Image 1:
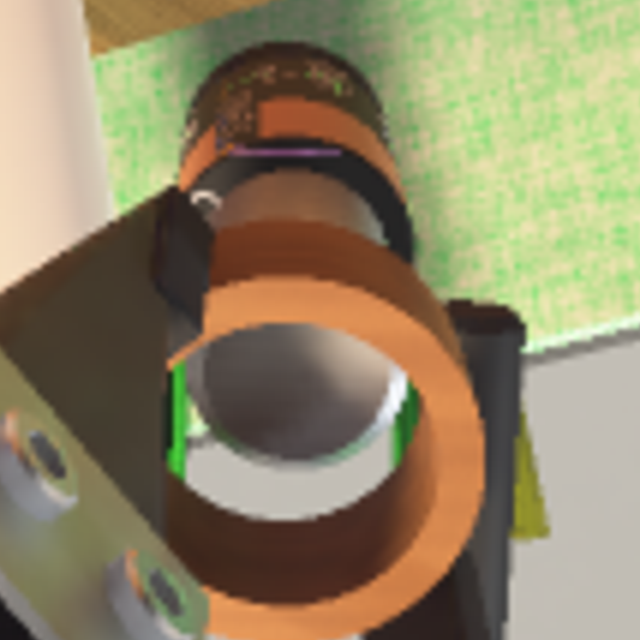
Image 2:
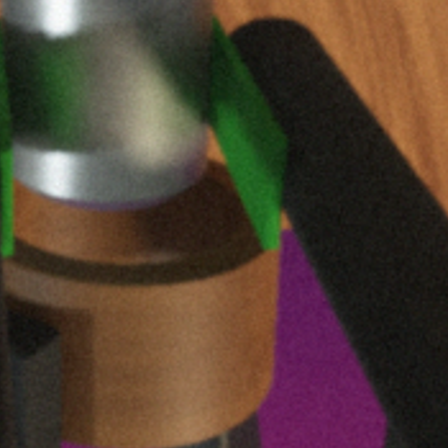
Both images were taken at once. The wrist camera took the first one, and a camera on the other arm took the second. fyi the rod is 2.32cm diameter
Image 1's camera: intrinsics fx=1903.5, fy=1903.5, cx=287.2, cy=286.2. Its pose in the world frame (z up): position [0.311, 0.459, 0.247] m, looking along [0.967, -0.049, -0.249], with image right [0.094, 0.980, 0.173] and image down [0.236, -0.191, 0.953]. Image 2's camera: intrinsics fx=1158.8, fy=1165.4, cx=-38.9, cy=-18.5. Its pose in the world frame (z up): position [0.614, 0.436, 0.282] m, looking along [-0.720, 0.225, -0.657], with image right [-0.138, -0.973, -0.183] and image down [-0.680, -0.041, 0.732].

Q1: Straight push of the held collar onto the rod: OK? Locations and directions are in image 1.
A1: Yes. It's lined up and straight, so guide it straight on.
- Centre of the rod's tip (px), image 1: (297, 373)
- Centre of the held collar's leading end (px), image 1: (283, 392)
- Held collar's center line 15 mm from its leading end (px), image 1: (284, 450)
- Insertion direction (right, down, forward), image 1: [-0.01, -0.31, 0.95]
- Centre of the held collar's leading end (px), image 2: (116, 203)
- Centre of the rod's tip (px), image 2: (103, 173)
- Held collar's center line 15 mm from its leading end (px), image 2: (114, 320)
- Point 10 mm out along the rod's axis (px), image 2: (102, 252)
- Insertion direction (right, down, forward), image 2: [-0.02, -0.97, -0.26]
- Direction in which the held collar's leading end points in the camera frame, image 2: [-0.02, -0.97, -0.26]
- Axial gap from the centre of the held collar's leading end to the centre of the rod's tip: 3.4 mm
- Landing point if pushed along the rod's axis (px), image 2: (116, 175)
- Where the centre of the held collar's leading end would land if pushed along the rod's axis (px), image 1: (282, 380)
